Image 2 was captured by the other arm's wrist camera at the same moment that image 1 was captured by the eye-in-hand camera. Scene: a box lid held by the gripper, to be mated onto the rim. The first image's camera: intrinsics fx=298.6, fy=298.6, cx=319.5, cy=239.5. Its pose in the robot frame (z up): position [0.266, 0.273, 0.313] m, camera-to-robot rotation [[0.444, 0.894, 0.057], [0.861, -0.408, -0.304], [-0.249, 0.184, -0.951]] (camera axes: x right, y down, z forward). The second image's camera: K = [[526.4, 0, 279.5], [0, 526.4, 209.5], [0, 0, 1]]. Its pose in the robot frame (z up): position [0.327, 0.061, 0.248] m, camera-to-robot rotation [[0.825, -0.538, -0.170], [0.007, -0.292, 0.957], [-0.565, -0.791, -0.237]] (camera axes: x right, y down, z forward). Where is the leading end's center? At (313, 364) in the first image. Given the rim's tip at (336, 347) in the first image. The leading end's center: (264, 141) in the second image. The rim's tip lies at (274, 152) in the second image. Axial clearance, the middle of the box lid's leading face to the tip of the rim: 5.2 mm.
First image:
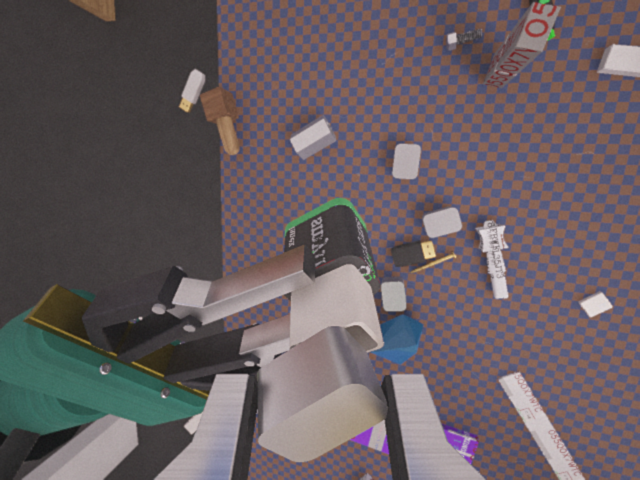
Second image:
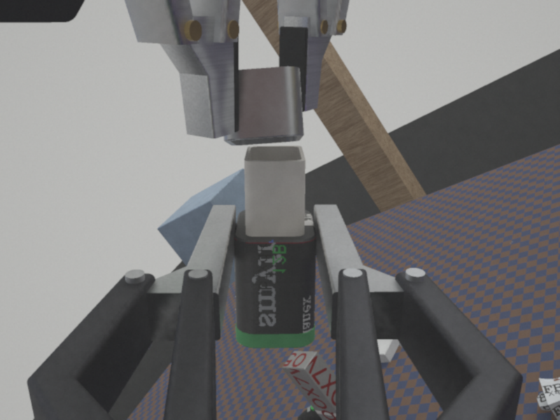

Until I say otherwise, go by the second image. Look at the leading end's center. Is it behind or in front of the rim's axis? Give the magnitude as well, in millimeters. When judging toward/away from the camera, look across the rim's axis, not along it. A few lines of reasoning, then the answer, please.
The second image: leading end at (264, 141), rim at (274, 152)
The first image: leading end at (313, 364), rim at (336, 347)
Let g be the gap along the axis, d the offset away from the second image's camera, and s the offset to the right in the second image
s ≈ -3.2 mm
In the second image it looks 3.7 mm out along the axis: 0.98 g + 0.19 d = 3.7
In the first image it looks -8.0 mm across the axis (right is positive): 0.89 d + 0.46 s = -8.0
Solving: g = 5.2 mm, d = -7.3 mm
So: in front, 7.3 mm

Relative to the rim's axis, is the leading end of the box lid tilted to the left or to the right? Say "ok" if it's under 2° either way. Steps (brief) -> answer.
Leading end at (264, 141)
10 mm back along its center line: (262, 108)
If it were straight, that would be at (264, 108)
The difference has a component of 2.2 px to the left
At about 3.23 px/mm, that's 2.2 / 3.23 = 0.7 mm
Its tail end leans asin(0.7 / 10) = 4° that way, so its leading end points to the right
So: right

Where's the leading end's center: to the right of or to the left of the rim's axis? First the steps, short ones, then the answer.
Leading end at (264, 141), rim at (274, 152)
Gap along the axis ≈ 5.2 mm
Pushed straight on, it lands at (264, 157)
Its miss has a component of 9.8 px to the left
Scale that way ≈ 3.1 px/mm
Offset = 9.8 / 3.1 = 3.2 mm
So: left

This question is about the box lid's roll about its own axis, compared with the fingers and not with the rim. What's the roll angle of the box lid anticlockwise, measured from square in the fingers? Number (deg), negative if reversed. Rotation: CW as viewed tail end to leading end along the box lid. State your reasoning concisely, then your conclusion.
Across its leading end, its midline runs from (227, 143) to (302, 138)
Square in the fingers, that would run from (235, 144) to (297, 137)
So it's rolled about 33° anticlockwise
So: 33

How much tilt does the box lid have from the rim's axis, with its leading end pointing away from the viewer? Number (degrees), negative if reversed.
-13

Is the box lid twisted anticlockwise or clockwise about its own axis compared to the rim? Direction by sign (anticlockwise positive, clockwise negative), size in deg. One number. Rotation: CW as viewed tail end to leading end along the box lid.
0

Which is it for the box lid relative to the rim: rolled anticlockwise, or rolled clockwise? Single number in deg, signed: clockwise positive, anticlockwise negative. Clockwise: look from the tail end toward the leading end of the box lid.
0
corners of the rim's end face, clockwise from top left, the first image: (286, 347), (361, 319), (386, 346), (316, 369)
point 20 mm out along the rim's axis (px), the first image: (342, 412)
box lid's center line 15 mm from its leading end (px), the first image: (323, 410)
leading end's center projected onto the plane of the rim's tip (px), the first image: (313, 349)
